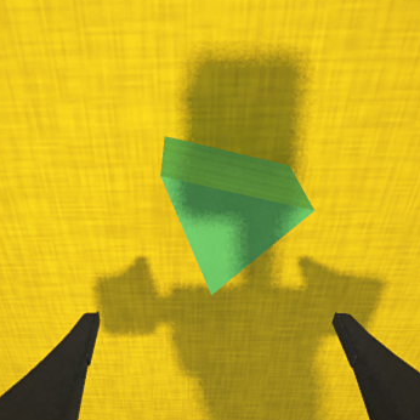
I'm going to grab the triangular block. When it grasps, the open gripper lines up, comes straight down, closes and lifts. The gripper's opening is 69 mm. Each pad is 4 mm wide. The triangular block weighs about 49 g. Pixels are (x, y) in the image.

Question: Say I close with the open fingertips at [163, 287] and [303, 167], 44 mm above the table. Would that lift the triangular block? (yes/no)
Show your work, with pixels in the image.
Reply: Way in: clear.
Between the pads: nothing. They close 2 mm short of it.
Answer: no
